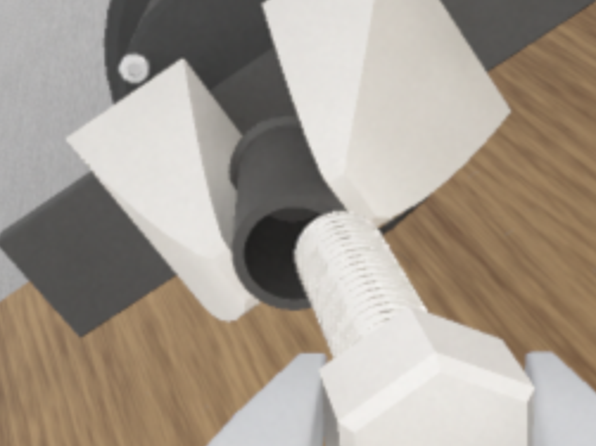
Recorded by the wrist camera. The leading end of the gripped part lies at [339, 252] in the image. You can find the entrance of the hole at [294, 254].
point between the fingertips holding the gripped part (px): [426, 377]
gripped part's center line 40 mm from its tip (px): [415, 403]
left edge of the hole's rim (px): [243, 257]
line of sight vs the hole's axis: 23.4 degrees
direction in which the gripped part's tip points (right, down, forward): [-0.24, -0.37, 0.90]
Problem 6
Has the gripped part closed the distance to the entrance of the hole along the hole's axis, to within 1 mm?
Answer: yes
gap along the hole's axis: 1.0 mm
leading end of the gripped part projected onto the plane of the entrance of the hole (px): [338, 249]
